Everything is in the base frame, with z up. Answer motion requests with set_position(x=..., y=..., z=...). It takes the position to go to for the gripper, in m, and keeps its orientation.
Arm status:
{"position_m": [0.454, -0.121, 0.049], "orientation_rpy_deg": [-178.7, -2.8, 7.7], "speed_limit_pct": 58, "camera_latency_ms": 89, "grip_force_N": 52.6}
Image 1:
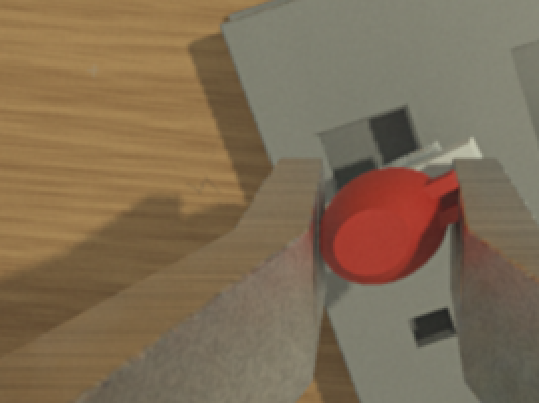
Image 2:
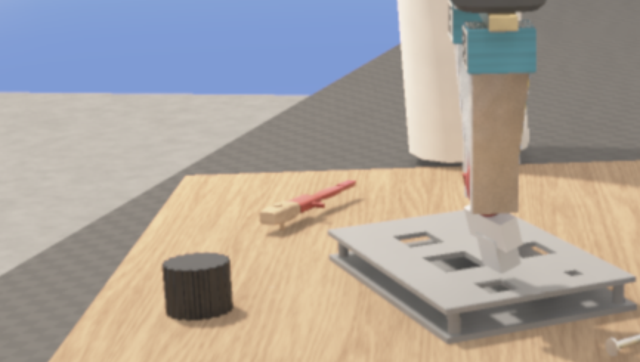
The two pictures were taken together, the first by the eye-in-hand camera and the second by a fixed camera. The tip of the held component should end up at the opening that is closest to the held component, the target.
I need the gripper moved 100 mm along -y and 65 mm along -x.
set_position(x=0.389, y=-0.221, z=0.049)
